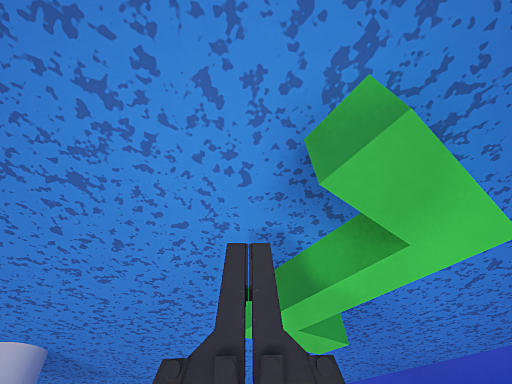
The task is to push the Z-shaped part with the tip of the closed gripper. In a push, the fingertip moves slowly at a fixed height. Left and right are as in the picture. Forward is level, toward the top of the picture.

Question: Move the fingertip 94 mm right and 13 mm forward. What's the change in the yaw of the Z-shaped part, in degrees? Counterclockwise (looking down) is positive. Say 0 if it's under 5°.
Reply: -20
